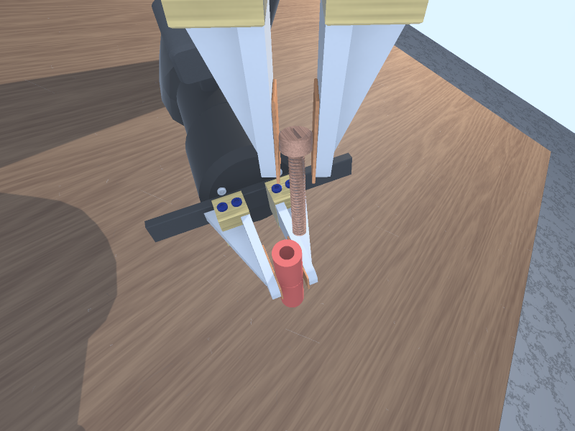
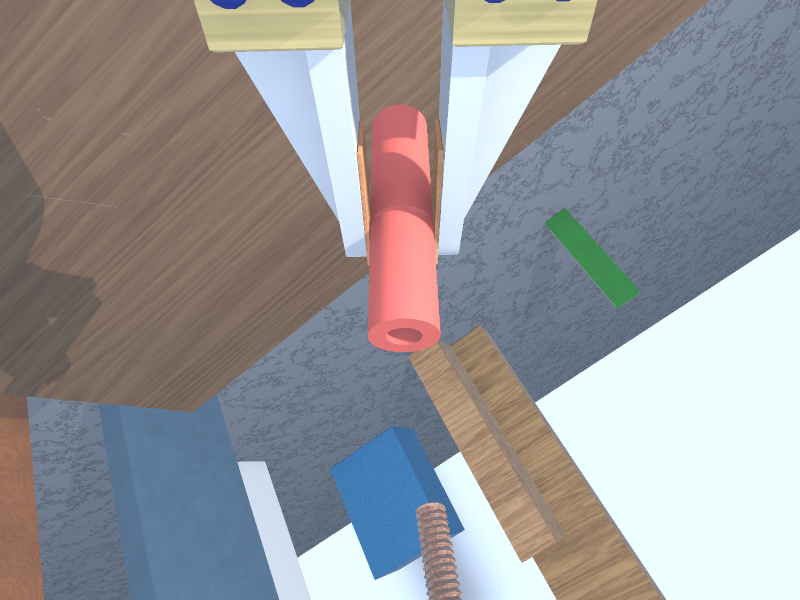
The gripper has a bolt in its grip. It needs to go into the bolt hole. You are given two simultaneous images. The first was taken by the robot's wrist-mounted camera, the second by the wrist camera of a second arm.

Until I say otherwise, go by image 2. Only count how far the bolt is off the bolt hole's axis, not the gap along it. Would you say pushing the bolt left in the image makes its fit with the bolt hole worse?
No
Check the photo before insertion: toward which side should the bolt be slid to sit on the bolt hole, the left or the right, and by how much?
The left, 3.4 mm
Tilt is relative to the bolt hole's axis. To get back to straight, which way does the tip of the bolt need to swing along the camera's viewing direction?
Toward the camera
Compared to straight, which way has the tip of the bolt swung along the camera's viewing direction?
Away from the camera
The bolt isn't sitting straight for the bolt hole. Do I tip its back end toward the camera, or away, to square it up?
Away
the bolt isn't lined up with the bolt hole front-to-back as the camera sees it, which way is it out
back, away from the camera
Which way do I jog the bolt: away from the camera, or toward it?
toward
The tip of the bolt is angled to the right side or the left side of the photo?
It is angled to the left side.
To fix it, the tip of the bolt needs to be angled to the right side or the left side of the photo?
It needs to be angled to the right side.
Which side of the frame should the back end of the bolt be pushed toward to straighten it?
Left
